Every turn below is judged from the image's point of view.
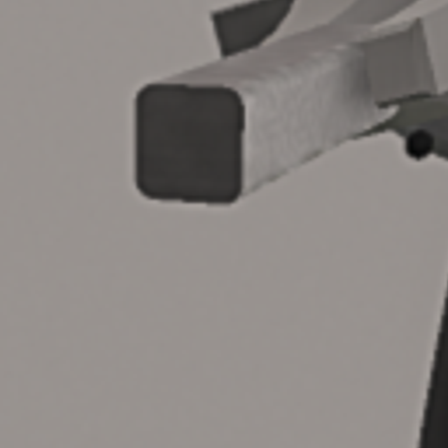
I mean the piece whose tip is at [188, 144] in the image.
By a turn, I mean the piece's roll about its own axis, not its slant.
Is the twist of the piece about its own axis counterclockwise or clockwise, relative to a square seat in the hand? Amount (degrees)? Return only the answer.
clockwise, 16°
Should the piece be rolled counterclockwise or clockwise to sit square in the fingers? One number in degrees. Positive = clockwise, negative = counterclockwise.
-16
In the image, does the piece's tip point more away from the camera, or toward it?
toward
